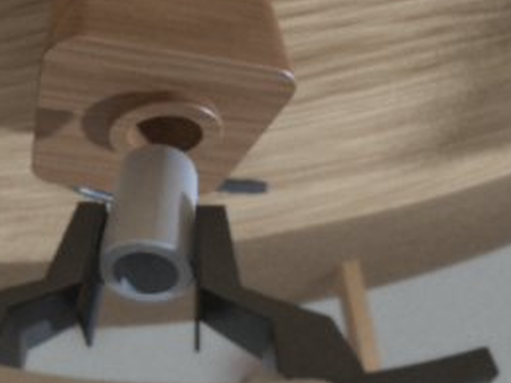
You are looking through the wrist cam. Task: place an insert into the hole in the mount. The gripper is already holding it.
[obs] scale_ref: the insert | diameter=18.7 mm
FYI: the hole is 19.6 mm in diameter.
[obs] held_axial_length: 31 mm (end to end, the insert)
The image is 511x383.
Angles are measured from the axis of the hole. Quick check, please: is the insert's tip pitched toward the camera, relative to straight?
No

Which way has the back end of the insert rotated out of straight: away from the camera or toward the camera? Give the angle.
Toward the camera, 25°

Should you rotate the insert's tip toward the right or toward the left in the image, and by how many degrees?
Toward the left, 6°

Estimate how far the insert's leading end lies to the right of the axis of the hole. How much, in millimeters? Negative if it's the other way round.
-3

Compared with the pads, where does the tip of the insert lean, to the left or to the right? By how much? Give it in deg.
0°

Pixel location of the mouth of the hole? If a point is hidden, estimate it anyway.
(165, 137)

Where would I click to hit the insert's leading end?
(157, 175)

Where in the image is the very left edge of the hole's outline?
(127, 139)

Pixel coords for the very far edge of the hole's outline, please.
(166, 156)

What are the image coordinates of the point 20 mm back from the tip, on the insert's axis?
(150, 233)

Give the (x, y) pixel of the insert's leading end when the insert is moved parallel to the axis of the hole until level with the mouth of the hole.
(155, 137)

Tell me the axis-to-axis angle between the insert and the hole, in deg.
26°

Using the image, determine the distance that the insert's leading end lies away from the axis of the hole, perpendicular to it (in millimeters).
3 mm
